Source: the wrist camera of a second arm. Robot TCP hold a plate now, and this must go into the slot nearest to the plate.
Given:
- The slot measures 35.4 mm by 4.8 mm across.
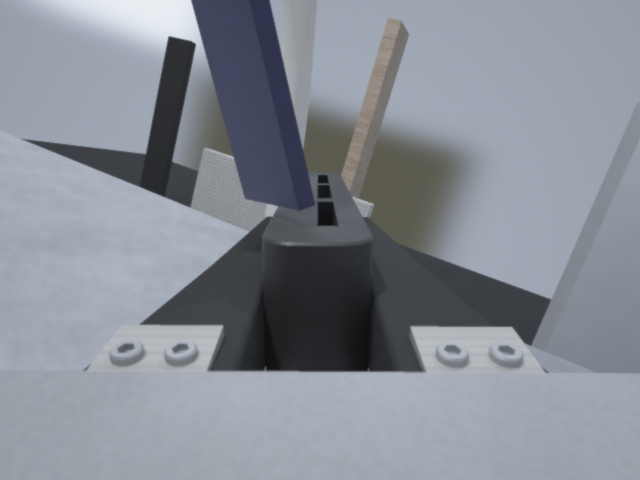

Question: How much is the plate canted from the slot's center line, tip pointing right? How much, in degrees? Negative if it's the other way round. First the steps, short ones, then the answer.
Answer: Tip at (275, 202)
30 mm back along its center line: (245, 79)
If it were straight, that would be at (273, 77)
The difference has a component of 27.9 px left
At about 4.24 px/mm, that's 27.9 / 4.24 = 6.6 mm
Its back end leans asin(6.6 / 30) = 13° that way, so its tip points right
Final answer: +13
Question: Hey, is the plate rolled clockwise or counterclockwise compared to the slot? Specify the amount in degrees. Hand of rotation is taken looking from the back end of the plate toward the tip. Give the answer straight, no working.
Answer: 30 degrees counterclockwise
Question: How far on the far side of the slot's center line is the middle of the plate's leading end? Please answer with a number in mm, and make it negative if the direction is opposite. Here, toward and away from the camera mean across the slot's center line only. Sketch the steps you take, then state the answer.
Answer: Tip at (275, 202), slot at (326, 211)
Gap along the axis ≈ 3.1 mm
Pushed straight in, it lands at (275, 214)
Its miss has a component of 2.3 px toward the camera
Scale that way ≈ 0.71 px/mm
Offset = 2.3 / 0.71 = 3.2 mm
Final answer: -3.2
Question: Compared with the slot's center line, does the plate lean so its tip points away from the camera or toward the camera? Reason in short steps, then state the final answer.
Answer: If it were straight, the plate would be seen about 81° from end-on
It's seen about 79° from end-on
Its back end leans 81 - 79 = 2° toward the camera, so its tip points away from the camera
Final answer: away
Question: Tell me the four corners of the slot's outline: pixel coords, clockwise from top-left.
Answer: (317, 201), (333, 201), (338, 226), (317, 226)
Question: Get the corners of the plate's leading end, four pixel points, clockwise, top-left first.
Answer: (245, 199), (258, 195), (315, 205), (298, 211)
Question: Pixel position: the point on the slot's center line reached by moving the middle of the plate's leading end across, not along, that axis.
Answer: (326, 200)
